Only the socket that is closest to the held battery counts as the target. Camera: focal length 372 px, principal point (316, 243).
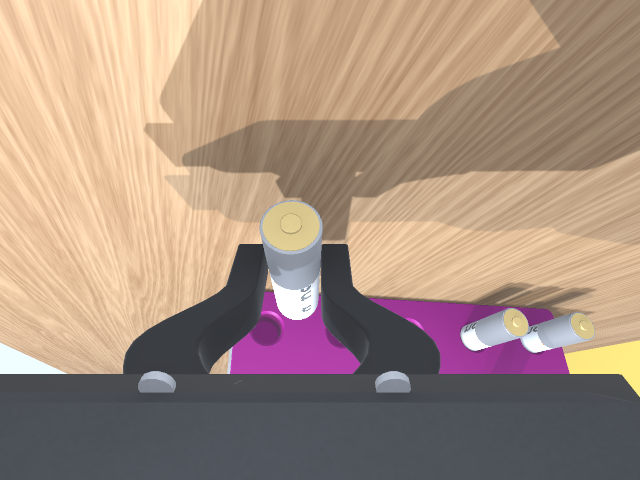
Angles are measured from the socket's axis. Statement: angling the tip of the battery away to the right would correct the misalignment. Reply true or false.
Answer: false

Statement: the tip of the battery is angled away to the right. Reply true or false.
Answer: true

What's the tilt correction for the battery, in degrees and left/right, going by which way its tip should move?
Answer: 11.7° left

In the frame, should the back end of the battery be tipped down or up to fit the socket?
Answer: down

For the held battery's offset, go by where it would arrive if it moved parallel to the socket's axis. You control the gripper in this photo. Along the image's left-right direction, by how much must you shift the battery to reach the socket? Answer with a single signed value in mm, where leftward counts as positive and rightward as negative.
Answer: +4.4 mm

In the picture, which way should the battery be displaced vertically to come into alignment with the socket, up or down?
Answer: Up
